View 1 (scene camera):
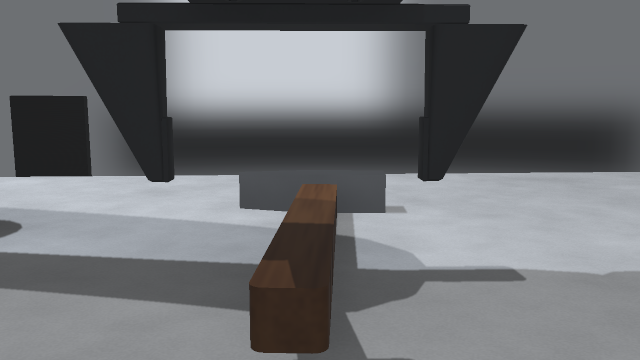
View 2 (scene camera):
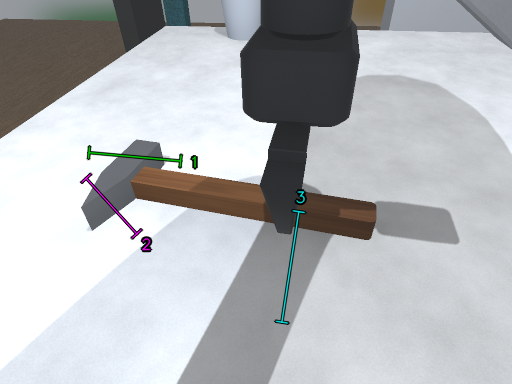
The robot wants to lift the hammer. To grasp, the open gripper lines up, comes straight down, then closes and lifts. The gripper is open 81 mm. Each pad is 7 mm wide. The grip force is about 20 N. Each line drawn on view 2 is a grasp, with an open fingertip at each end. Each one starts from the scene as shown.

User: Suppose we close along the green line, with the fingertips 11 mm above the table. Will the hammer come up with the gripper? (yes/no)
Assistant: yes

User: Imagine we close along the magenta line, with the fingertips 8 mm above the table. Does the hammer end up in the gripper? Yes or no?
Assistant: Yes
